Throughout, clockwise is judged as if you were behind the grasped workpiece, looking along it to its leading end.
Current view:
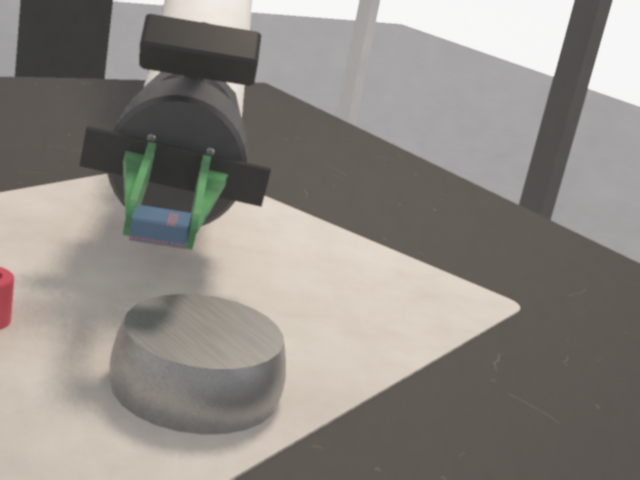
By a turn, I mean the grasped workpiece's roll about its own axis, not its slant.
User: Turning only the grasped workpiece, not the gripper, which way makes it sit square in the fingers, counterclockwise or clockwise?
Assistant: counterclockwise
